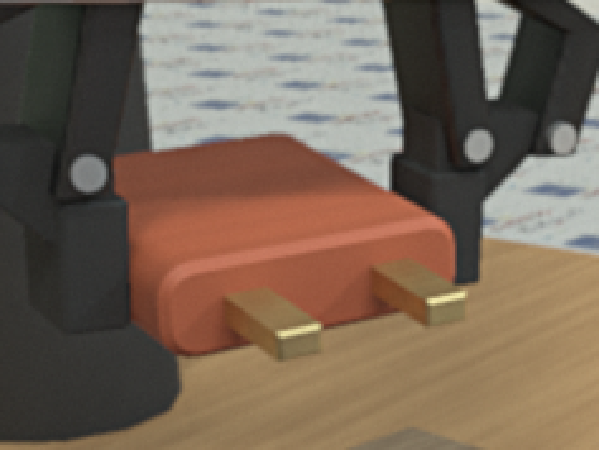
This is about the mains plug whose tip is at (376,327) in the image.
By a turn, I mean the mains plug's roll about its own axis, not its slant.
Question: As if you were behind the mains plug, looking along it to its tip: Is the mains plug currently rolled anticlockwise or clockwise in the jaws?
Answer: clockwise
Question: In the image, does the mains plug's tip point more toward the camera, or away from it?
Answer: toward
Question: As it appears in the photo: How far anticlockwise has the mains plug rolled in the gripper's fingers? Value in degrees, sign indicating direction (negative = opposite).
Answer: 5
